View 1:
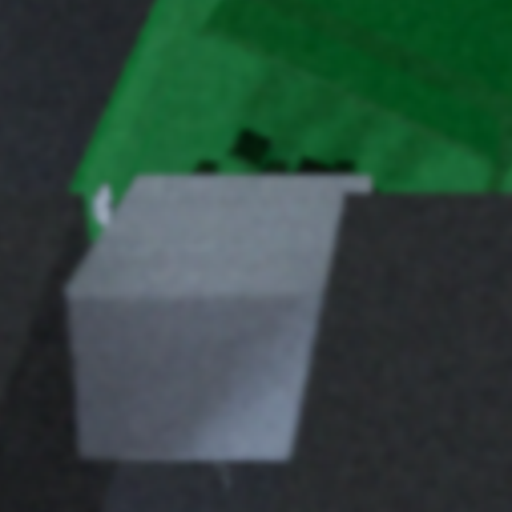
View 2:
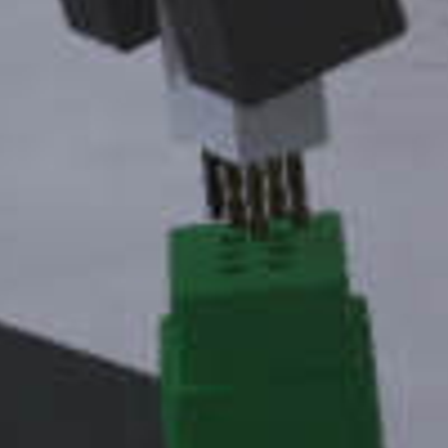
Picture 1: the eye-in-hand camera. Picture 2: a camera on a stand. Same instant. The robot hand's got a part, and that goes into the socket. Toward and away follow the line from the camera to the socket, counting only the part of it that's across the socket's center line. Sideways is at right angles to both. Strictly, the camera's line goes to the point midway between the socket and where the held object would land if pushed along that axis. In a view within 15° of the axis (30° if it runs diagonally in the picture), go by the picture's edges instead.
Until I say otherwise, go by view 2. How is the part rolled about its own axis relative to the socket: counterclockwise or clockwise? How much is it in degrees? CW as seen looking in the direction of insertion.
counterclockwise, 27°
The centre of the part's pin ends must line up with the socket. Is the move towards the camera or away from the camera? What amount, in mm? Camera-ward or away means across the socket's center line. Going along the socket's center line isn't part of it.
towards, 1 mm
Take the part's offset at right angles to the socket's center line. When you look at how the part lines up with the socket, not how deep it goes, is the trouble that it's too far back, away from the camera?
Yes
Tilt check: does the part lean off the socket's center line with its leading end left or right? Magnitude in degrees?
0°
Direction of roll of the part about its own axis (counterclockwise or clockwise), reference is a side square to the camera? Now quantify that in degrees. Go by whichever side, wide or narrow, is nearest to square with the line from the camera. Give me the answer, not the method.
counterclockwise, 26°
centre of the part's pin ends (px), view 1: (279, 202)
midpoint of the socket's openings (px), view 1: (298, 204)
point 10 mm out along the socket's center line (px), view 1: (278, 251)
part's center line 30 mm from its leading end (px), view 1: (207, 368)
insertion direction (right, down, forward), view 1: [0.00, -0.30, 0.95]
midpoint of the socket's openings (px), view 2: (256, 251)
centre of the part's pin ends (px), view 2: (259, 223)
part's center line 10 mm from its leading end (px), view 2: (250, 137)
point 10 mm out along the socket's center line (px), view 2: (247, 165)
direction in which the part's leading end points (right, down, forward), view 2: [0.08, 0.95, 0.29]
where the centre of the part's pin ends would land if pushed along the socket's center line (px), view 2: (261, 247)
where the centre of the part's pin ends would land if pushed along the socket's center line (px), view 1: (284, 189)
